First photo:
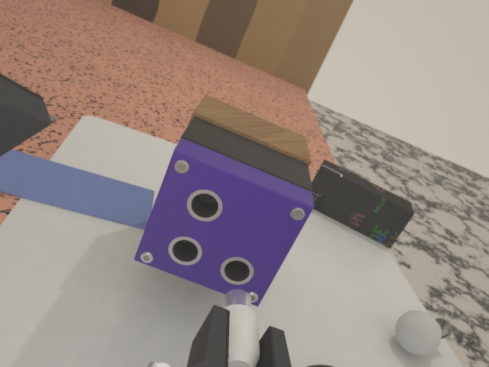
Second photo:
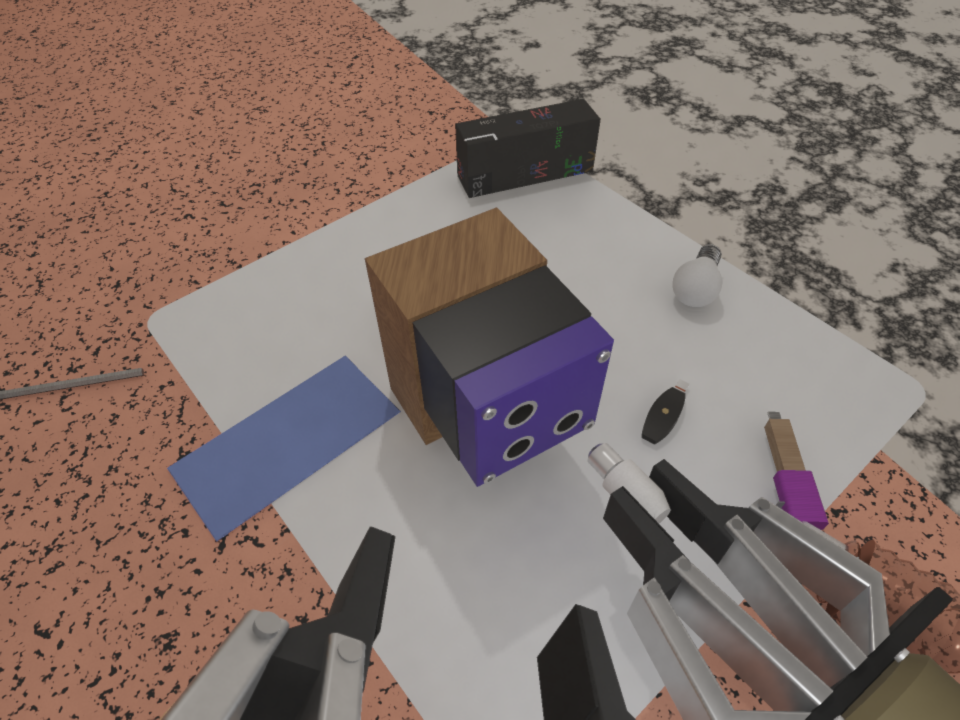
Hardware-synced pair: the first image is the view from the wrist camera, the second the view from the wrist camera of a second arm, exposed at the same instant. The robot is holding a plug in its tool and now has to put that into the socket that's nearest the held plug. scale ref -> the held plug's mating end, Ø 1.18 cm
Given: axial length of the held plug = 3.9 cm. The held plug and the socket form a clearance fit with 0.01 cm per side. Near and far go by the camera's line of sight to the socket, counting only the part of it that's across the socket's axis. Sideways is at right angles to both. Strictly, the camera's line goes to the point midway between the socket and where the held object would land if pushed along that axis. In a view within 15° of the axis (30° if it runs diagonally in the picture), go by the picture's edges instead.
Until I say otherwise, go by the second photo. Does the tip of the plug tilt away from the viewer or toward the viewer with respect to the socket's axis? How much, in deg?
0.0°

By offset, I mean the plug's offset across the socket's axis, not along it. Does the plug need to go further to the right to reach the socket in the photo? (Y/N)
N

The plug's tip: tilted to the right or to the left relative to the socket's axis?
left

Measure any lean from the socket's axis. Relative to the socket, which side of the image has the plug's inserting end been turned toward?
Left
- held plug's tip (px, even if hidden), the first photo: (237, 297)
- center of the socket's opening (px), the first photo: (236, 271)
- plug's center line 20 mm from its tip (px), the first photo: (237, 331)
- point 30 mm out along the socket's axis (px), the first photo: (230, 315)
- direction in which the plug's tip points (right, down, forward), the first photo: [-0.01, -0.41, 0.91]
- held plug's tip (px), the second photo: (595, 450)
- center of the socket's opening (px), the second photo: (568, 422)
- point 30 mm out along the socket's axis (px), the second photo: (609, 474)
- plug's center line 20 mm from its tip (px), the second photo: (627, 483)
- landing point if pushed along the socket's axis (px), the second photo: (571, 420)
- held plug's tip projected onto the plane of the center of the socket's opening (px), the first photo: (240, 272)
